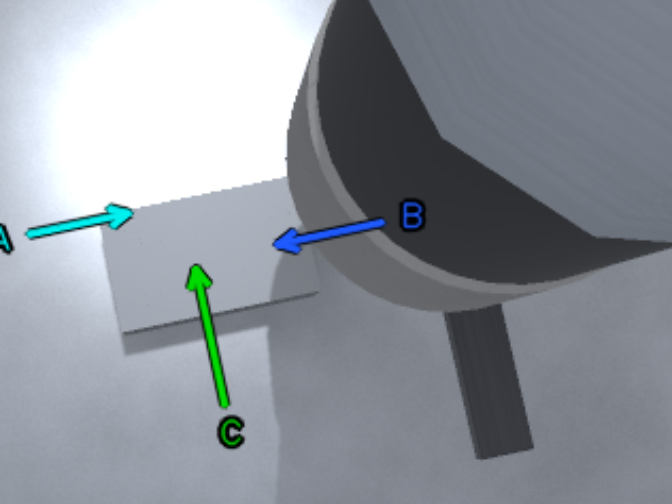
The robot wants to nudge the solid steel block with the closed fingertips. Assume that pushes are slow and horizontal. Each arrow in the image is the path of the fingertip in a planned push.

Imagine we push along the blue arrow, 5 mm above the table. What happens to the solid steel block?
It slides along with almost no turn.
